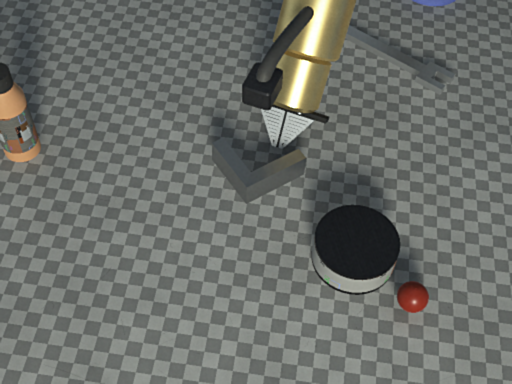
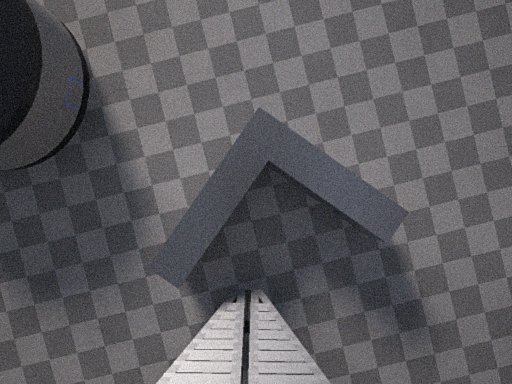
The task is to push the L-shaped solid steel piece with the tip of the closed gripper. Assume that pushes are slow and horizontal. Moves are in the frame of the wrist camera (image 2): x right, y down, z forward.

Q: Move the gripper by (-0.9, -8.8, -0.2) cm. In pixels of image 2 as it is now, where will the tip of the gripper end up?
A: (228, 109)

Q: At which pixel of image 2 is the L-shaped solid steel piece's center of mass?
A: (268, 192)

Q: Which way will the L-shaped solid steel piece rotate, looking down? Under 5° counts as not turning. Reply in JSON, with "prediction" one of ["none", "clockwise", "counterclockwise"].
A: {"prediction": "clockwise"}
